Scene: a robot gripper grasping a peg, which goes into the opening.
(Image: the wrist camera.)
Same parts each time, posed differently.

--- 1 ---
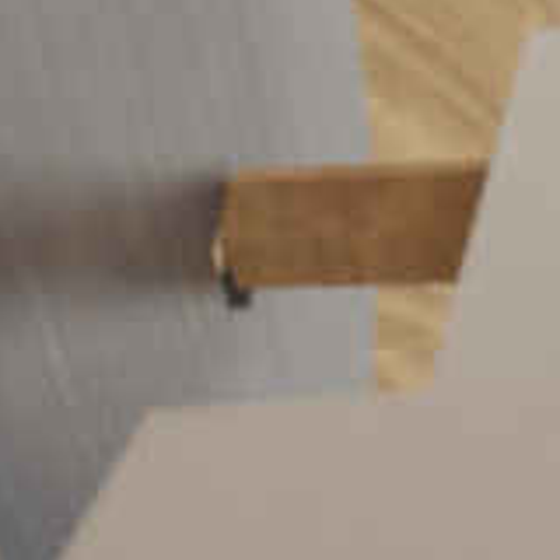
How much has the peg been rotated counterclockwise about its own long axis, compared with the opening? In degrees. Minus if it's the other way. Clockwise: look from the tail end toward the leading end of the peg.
14
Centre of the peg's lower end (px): [238, 227]
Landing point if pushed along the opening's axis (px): [234, 228]

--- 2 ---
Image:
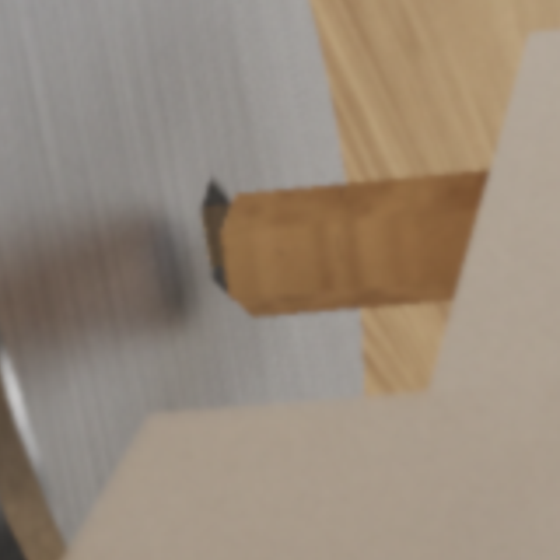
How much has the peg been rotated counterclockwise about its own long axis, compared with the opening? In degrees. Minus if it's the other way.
3
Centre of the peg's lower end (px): [240, 256]
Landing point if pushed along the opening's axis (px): [208, 261]

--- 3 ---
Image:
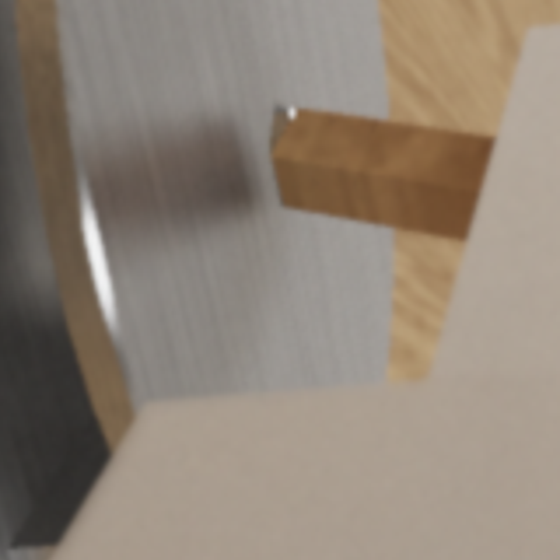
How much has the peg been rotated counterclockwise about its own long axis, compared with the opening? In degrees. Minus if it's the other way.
6
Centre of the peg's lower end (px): [305, 158]
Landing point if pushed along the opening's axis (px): [275, 160]

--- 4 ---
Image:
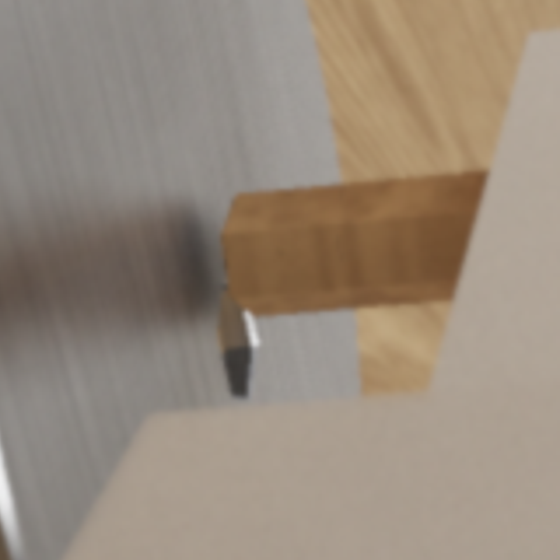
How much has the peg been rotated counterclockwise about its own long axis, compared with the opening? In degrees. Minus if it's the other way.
-11
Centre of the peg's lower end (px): [240, 256]
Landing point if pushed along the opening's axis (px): [221, 258]

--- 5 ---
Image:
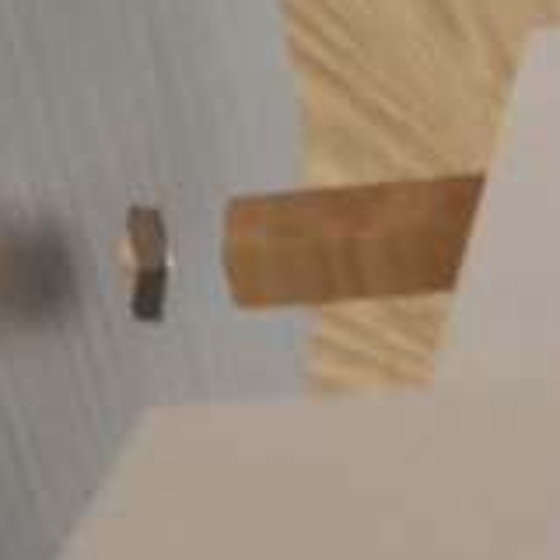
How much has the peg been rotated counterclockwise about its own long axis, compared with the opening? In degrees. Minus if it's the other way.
0
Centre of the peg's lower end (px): [240, 254]
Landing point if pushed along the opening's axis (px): [147, 263]

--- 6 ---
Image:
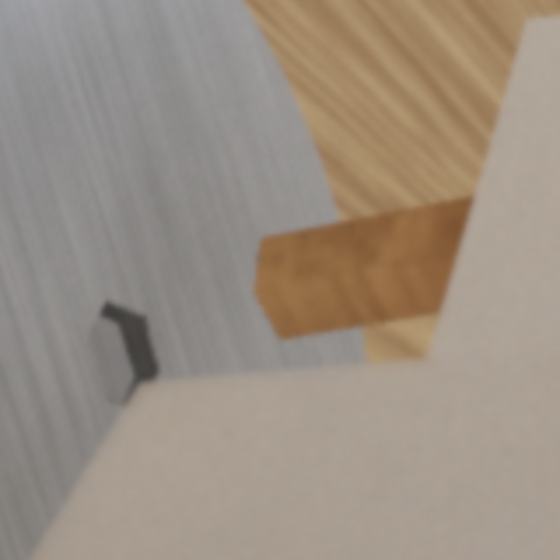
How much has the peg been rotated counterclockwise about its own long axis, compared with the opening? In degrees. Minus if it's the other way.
24
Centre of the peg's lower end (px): [282, 286]
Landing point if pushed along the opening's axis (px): [112, 331]

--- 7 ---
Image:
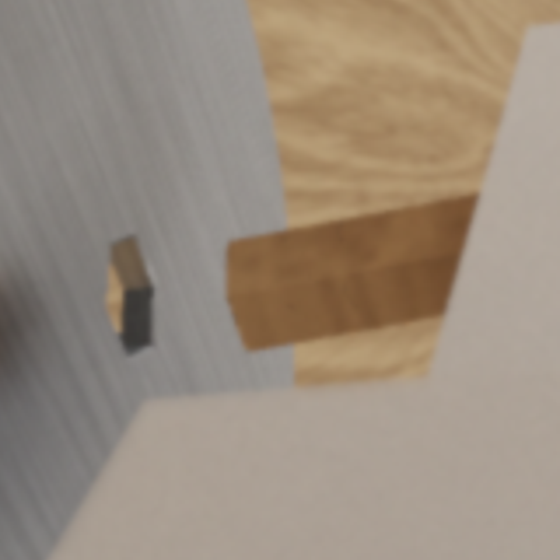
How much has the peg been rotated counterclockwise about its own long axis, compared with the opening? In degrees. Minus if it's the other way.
-9
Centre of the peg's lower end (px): [244, 296]
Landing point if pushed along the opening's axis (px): [128, 310]

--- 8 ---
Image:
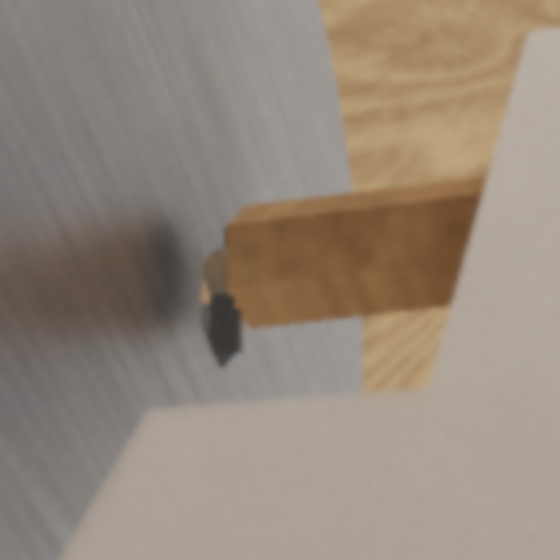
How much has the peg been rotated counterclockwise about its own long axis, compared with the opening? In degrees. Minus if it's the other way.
6
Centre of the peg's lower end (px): [243, 267]
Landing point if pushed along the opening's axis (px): [208, 270]
